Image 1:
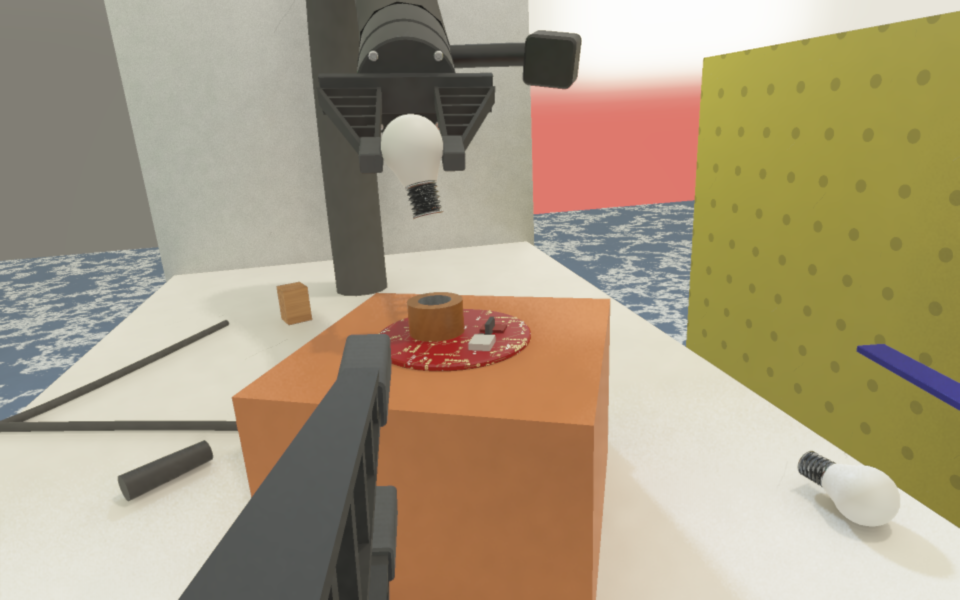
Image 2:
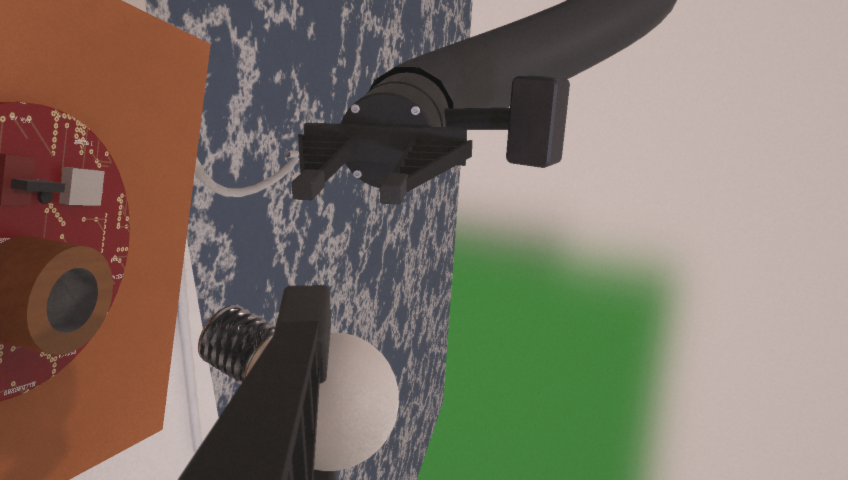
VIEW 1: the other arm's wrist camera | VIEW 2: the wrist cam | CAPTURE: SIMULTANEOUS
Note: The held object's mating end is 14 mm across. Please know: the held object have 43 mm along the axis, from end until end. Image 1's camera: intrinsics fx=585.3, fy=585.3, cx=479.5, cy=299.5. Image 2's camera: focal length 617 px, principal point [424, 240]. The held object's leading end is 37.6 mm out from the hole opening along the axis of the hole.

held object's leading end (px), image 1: [428, 216]
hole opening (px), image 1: [434, 300]
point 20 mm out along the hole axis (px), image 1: [431, 256]
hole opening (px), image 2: [73, 300]
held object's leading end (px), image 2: [221, 332]
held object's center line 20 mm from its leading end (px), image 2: [292, 375]
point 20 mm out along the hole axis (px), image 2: [150, 316]
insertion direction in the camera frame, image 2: [-0.96, -0.16, 0.21]
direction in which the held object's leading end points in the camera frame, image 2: [-0.84, -0.39, 0.37]
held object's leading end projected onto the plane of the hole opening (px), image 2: [73, 300]
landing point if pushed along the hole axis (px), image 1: [434, 299]
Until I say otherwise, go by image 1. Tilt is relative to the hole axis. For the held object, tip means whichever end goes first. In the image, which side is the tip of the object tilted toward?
Right
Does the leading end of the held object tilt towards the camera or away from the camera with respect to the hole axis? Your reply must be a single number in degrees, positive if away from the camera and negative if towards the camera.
-15
